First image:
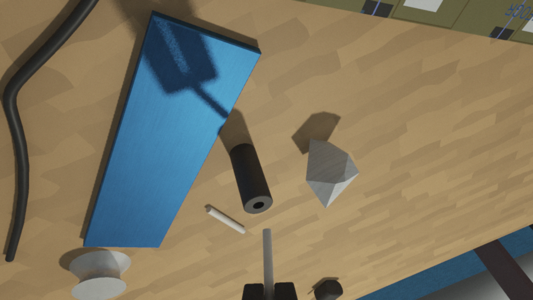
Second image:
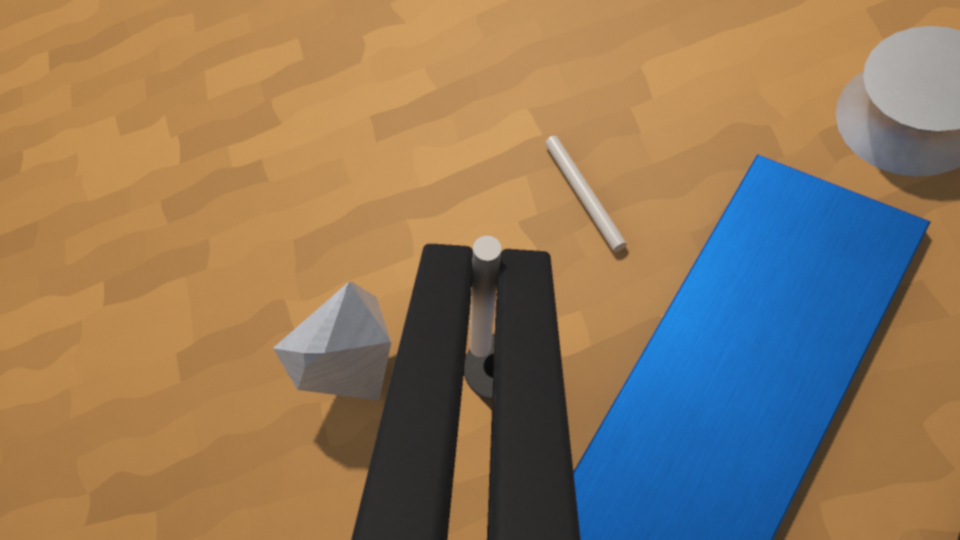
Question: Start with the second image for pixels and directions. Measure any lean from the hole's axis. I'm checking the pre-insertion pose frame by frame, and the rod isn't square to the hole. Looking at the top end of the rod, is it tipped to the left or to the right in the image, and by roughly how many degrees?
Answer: To the right, about 13.7°
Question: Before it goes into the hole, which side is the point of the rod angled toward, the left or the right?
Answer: It's angled toward the left.
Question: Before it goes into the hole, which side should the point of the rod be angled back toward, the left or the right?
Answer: It should be angled back toward the right.
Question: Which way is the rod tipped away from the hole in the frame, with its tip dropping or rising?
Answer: dropping
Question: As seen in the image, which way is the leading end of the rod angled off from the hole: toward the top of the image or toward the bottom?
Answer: bottom
